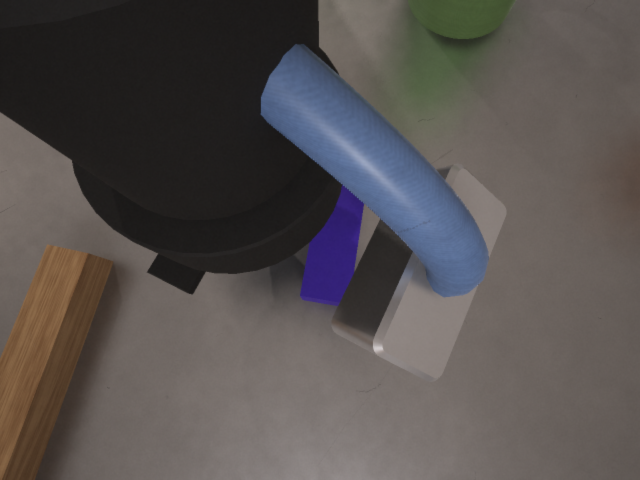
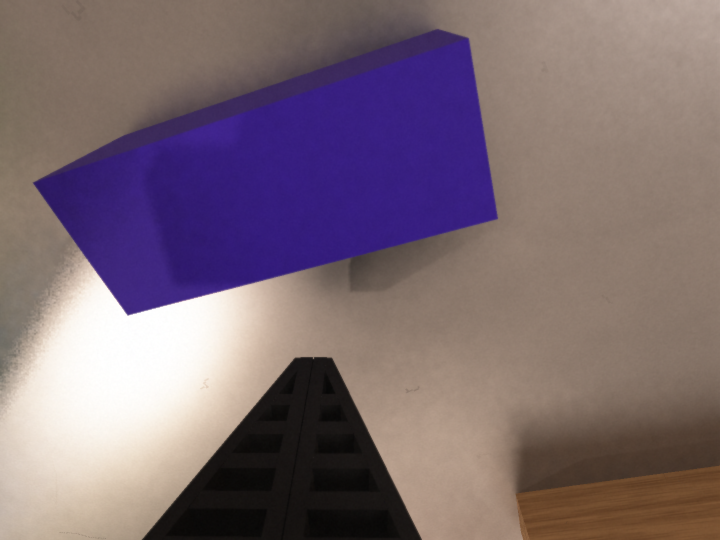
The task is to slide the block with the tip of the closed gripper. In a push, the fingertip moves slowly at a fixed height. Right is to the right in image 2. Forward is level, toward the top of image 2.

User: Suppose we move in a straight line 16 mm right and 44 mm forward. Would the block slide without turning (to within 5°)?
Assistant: No.

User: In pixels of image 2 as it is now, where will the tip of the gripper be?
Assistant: [403, 161]

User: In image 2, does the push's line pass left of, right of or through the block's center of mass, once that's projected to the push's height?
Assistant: Right of it
